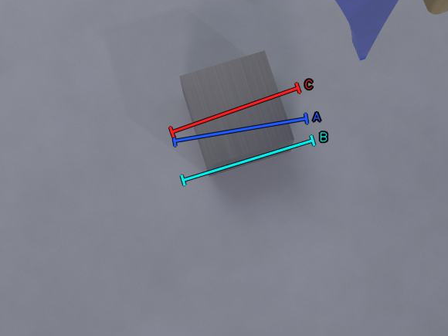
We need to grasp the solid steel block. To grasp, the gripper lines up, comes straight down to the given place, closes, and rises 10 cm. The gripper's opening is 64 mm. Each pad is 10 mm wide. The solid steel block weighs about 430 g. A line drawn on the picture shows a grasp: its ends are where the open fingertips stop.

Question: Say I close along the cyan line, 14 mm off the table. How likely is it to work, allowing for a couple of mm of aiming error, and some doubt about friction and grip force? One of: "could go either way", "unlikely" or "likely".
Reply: likely
